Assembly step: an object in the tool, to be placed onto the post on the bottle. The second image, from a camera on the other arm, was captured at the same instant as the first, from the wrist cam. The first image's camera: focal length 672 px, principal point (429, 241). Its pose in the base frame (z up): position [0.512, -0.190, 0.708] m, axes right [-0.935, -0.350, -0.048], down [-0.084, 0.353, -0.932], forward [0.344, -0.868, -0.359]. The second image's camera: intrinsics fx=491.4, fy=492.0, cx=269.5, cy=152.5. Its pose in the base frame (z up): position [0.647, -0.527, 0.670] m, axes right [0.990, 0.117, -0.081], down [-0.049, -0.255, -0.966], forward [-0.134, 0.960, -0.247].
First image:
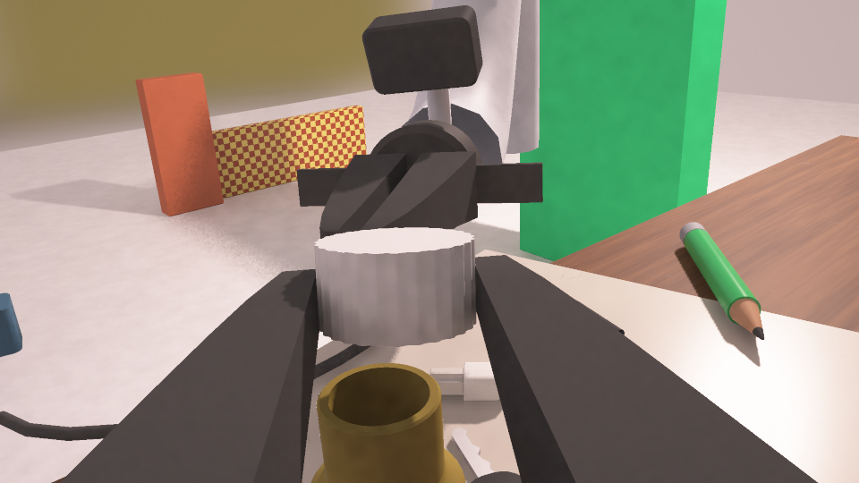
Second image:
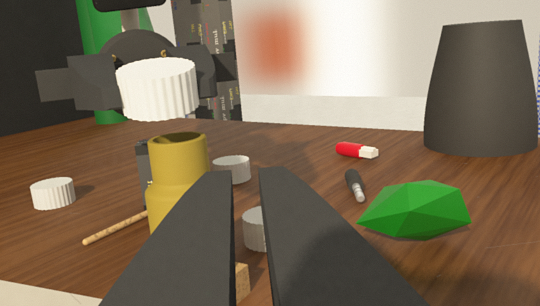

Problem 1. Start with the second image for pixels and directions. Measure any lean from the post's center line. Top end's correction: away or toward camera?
away

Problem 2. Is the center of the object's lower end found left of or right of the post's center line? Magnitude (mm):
5 mm left

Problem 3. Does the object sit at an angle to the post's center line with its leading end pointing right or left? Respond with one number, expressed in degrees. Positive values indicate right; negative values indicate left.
0.7

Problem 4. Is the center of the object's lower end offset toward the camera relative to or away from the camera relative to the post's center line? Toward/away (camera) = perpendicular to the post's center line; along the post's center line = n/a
Toward

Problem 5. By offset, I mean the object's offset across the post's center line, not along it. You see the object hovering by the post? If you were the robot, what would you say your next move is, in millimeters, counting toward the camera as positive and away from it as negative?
-4 mm
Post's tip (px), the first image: (379, 394)
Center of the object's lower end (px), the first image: (398, 322)
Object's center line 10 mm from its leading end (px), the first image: (396, 277)
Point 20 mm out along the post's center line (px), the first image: (372, 314)
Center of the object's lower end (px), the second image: (161, 107)
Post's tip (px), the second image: (176, 137)
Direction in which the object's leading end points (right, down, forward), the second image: [0.05, 0.90, 0.44]
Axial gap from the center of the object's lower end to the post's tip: 16 mm
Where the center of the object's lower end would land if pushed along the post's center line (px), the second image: (166, 140)
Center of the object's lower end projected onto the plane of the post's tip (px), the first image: (402, 383)

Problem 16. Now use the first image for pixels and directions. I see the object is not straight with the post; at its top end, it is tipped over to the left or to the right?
It is tipped to the right.

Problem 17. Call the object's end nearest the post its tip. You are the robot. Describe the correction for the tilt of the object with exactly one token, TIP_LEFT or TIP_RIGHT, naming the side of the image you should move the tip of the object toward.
TIP_RIGHT
